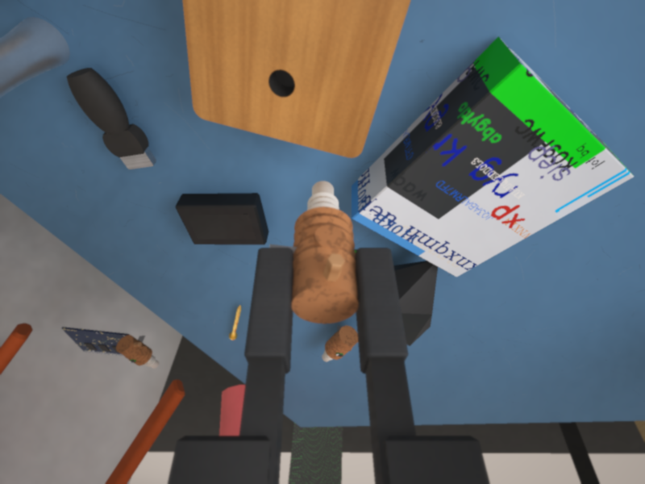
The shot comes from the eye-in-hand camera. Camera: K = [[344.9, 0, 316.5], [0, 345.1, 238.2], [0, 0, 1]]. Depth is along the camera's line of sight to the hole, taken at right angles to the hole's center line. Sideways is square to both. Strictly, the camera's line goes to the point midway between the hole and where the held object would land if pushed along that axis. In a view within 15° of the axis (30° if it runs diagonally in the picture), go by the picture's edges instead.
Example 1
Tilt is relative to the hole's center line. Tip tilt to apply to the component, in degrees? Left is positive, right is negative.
-10°
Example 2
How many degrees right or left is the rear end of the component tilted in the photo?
10° right.
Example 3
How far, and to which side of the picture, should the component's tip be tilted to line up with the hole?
10° to the right
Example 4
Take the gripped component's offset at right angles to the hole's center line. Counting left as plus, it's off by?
-26 mm
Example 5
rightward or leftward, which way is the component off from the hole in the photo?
rightward
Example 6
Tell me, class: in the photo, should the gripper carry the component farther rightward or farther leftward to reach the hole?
It should carry it farther leftward.
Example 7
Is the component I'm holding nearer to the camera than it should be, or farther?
It's farther than it should be.
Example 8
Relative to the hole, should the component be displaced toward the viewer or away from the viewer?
Toward the viewer
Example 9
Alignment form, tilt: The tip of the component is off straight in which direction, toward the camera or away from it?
The tip is off straight by 4° away from the camera.
